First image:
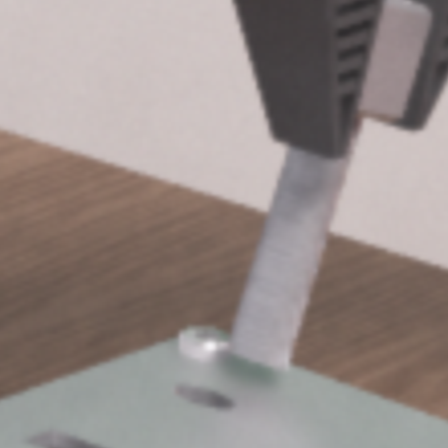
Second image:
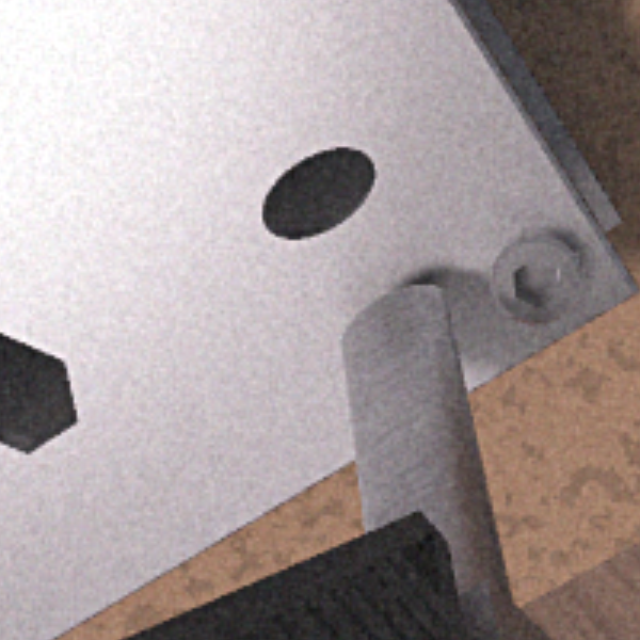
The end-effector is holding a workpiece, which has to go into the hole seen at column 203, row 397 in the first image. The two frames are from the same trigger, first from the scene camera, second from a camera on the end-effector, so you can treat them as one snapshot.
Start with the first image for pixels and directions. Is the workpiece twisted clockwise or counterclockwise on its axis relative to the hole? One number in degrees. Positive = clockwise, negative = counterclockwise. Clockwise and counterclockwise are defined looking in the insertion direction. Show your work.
Across its tip, its midline runs from x=228, y=348 to x=284, y=370
Matched to the hole, that would run from x=228, y=349 to x=284, y=370
So it's rolled about 2° counterclockwise
Answer: -2
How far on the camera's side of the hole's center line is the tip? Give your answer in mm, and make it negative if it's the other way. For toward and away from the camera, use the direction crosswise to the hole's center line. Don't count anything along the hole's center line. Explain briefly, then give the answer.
The first image: tip at x=256, y=359, hole at x=203, y=397
The second image: tip at x=393, y=322, hole at x=318, y=194
Let g be the gap along the axis, d the offset away from the first image's camera, and s the offset to the right in the first image
s ≈ 5.8 mm
In the first image it looks 5.4 mm out along the axis: 0.94 g + 0.35 d = 5.4
In the second image it looks 7.9 mm across the axis (right is positive): 1.0 d - 0.01 s = 7.9
Solving: g = 2.8 mm, d = 8.0 mm
Answer: -8.0
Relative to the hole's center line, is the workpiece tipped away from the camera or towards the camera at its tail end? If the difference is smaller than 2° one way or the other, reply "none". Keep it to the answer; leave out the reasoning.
Away
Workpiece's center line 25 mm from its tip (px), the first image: x=315, y=165
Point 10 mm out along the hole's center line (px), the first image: x=212, y=320
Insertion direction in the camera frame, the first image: [-0.09, 0.92, 0.37]
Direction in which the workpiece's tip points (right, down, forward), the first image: [-0.29, 0.95, 0.14]
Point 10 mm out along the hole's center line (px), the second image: x=301, y=241
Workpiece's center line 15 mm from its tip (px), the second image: x=417, y=463
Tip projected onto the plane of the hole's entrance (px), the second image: x=395, y=308
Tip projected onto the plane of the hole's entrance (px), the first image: x=253, y=380
